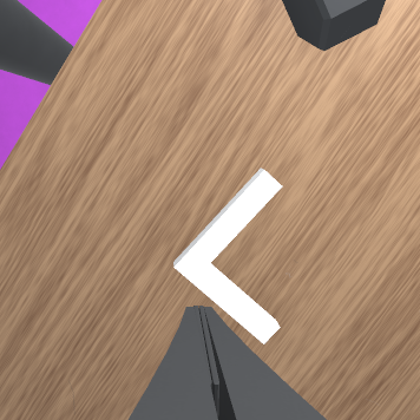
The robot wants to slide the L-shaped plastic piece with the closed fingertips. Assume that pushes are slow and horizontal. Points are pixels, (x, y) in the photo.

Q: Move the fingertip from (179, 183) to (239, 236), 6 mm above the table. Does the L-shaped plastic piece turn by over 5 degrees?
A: Yes.
